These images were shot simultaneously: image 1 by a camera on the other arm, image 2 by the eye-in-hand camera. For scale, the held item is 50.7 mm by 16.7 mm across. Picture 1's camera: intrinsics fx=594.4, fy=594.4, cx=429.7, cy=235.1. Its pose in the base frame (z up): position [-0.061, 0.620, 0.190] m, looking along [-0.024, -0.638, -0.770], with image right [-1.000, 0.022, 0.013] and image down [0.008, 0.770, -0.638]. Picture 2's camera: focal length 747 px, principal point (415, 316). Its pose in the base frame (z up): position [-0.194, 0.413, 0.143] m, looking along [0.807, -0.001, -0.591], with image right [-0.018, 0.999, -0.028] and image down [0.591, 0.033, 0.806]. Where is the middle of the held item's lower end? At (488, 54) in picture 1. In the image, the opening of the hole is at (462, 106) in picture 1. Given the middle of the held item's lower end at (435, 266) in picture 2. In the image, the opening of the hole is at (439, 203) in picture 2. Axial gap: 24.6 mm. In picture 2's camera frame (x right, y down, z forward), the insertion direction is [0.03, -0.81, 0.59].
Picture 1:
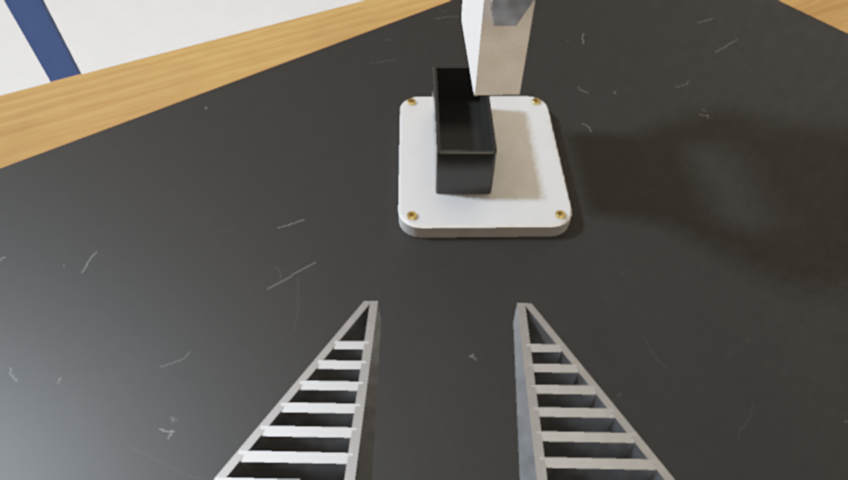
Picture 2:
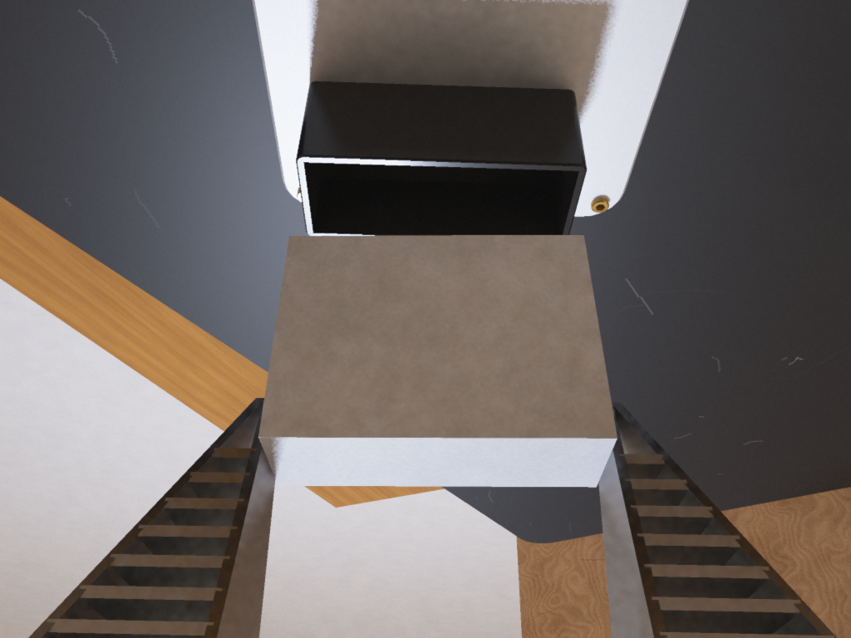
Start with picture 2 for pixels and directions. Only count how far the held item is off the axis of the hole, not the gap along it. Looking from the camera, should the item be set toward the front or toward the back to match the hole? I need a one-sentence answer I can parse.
It should be set toward the back.
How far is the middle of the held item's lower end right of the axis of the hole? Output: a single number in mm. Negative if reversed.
-0.5
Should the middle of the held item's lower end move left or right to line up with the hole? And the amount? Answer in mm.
Right, 0.5 mm
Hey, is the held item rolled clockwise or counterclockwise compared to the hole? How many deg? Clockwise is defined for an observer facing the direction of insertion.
Counterclockwise, 2 deg
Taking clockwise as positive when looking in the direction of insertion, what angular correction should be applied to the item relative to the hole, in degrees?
2°
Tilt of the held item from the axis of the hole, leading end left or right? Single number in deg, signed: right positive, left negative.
-1
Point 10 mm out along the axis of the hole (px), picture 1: (464, 86)
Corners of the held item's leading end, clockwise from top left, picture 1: (461, 19), (501, 18), (519, 94), (474, 95)
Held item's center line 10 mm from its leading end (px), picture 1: (491, 31)
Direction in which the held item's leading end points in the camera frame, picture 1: [-0.02, 0.63, 0.78]
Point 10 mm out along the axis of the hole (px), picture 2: (438, 239)
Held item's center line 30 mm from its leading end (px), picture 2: (436, 412)
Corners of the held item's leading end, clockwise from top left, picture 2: (289, 235), (583, 234), (569, 294), (302, 295)
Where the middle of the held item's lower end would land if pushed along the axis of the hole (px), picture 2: (437, 172)
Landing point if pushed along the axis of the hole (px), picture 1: (483, 104)
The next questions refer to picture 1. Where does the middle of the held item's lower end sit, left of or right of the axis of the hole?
Right
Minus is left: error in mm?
8.6 mm
